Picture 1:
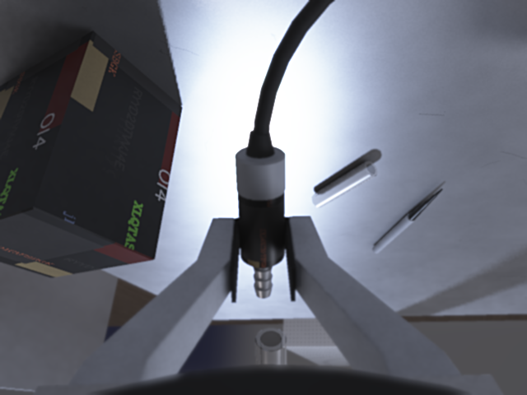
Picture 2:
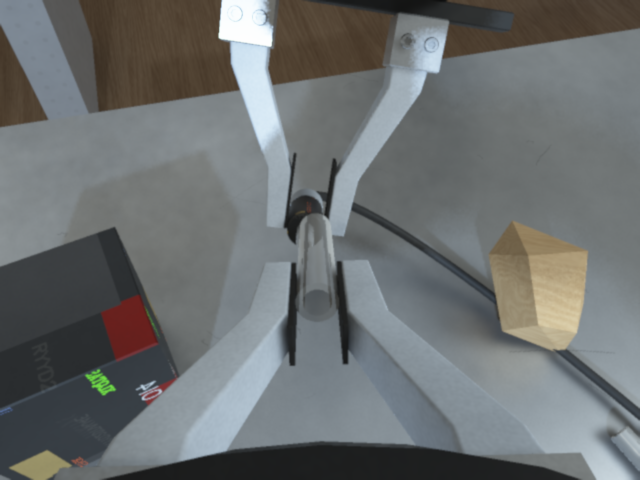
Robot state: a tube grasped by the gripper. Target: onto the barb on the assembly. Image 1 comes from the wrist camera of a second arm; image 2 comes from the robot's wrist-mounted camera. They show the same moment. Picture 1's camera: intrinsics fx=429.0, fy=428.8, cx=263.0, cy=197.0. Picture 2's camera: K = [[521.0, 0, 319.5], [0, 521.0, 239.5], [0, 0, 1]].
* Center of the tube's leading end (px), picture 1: (270,338)
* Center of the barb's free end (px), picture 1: (263,293)
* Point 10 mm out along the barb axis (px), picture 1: (263,316)
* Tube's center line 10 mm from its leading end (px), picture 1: (271,360)
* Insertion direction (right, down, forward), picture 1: [-0.02, -0.88, -0.47]
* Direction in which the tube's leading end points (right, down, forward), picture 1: [-0.02, -0.88, -0.47]
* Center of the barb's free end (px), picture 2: (304,245)
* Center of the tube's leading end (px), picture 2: (315,227)
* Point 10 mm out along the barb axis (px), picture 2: (304,256)
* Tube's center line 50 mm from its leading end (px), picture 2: (317,299)
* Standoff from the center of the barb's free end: 1.0 cm
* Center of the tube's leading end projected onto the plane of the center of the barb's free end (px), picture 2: (315,218)
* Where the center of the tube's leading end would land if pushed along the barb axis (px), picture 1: (270,315)
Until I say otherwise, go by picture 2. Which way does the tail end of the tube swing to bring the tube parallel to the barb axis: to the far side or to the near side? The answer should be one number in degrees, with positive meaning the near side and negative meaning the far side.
0
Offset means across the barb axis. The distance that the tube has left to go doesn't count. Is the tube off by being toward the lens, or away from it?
Toward the lens, 10 mm.
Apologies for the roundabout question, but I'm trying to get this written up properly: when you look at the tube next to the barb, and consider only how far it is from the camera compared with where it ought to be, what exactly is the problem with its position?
It's too close to the camera
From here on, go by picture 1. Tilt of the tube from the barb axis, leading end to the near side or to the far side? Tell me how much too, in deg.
0°
